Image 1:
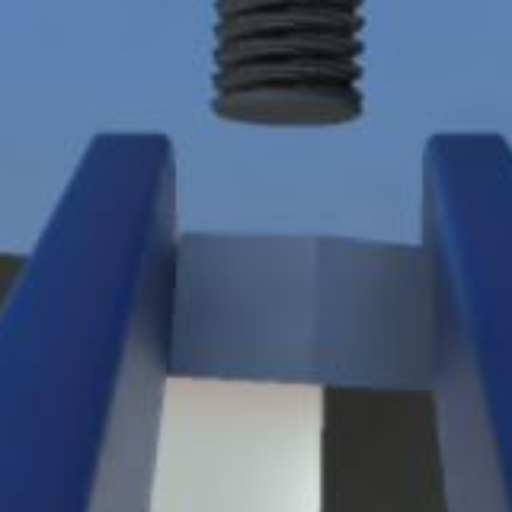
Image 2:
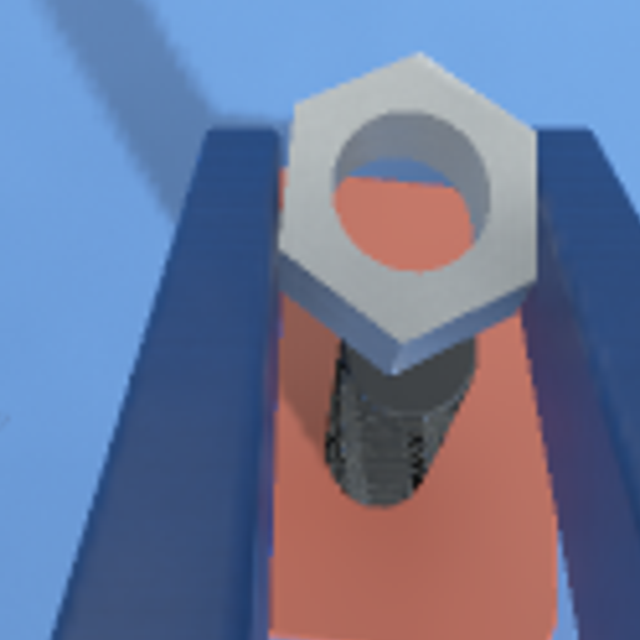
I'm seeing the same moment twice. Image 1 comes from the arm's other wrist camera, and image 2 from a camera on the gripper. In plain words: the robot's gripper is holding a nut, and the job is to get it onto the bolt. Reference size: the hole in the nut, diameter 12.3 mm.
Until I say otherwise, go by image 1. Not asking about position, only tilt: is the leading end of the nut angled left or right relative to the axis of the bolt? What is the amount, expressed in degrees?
Right, 1 degree

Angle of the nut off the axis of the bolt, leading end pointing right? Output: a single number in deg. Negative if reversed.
1

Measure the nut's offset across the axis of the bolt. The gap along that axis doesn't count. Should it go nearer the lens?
Yes

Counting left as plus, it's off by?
-1 mm

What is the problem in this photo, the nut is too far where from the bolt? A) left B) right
B

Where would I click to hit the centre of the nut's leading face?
(301, 245)

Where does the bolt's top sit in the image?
(286, 114)

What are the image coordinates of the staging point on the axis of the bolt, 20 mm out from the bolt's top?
(278, 393)

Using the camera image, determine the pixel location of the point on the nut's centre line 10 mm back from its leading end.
(294, 380)

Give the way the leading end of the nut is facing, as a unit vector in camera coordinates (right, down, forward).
[0.05, -0.95, 0.31]

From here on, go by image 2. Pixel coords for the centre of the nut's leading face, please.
(398, 231)

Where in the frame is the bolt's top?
(409, 342)

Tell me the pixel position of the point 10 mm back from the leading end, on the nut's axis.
(411, 189)

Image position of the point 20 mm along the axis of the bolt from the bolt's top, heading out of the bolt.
(430, 272)

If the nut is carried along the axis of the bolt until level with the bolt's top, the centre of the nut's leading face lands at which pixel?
(391, 264)

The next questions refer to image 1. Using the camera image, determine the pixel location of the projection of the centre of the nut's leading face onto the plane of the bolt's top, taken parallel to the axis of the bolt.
(304, 129)

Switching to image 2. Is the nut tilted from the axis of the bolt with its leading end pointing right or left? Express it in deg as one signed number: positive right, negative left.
-1
